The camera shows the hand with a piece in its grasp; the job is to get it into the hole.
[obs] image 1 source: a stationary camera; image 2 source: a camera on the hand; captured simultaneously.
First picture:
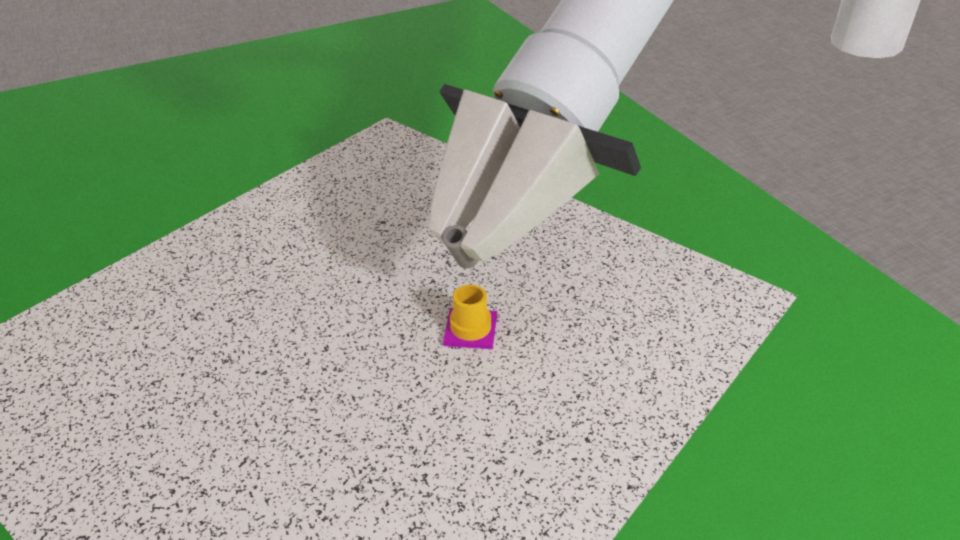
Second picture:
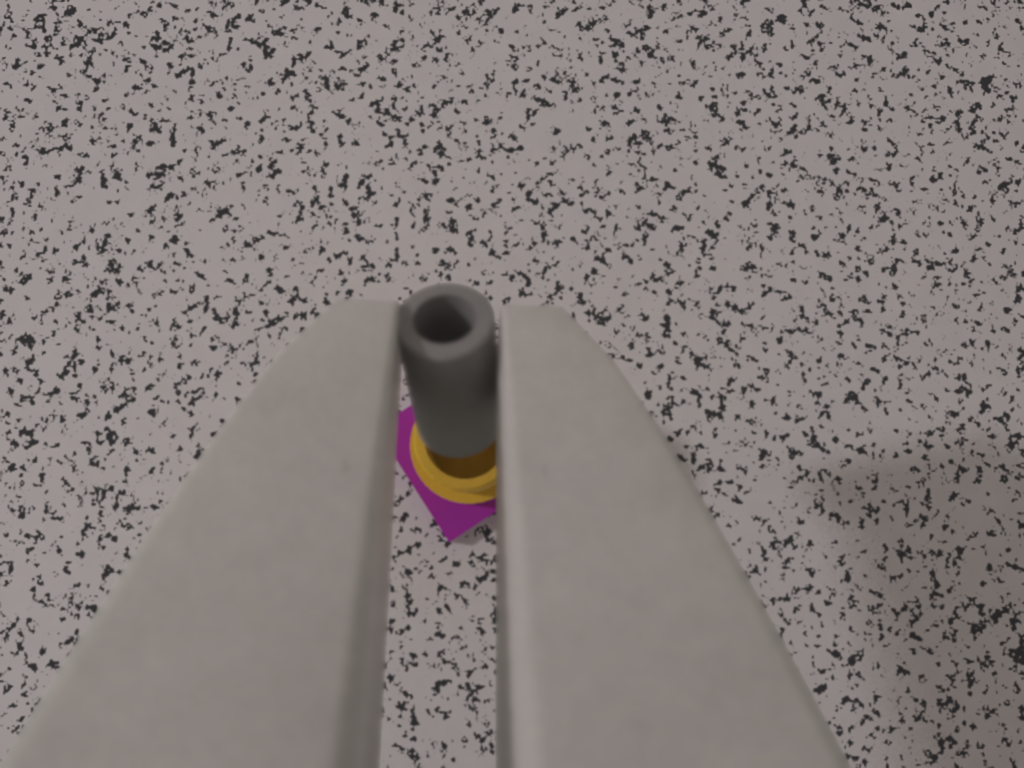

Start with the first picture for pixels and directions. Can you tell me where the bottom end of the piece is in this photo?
(468, 257)
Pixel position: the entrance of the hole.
(469, 295)
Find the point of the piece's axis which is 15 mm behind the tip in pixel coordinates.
(459, 243)
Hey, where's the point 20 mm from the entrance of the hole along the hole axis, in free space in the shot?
(468, 265)
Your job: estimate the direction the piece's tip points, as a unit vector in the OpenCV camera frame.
[0.27, 0.43, 0.86]
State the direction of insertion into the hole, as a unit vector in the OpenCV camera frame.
[0.02, 0.76, 0.65]
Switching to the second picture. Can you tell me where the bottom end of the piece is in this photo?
(459, 420)
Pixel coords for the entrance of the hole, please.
(465, 437)
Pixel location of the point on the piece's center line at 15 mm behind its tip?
(450, 358)
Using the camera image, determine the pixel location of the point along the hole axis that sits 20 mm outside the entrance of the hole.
(460, 426)
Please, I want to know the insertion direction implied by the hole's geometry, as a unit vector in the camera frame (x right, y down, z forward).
[-0.01, 0.14, 0.99]
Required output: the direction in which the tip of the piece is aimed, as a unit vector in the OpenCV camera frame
[0.03, 0.58, 0.82]
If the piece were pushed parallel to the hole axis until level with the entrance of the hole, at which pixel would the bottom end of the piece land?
(465, 435)
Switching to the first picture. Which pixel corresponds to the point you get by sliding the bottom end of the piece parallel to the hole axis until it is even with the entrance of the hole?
(469, 295)
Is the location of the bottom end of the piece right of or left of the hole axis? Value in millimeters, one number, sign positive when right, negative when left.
0
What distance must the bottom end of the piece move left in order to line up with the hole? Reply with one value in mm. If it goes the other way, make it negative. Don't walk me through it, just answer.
0
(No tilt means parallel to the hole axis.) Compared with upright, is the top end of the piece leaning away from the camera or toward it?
toward
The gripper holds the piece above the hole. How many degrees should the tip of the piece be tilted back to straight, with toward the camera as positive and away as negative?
+23°
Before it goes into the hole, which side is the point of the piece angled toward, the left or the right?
It's angled toward the right.
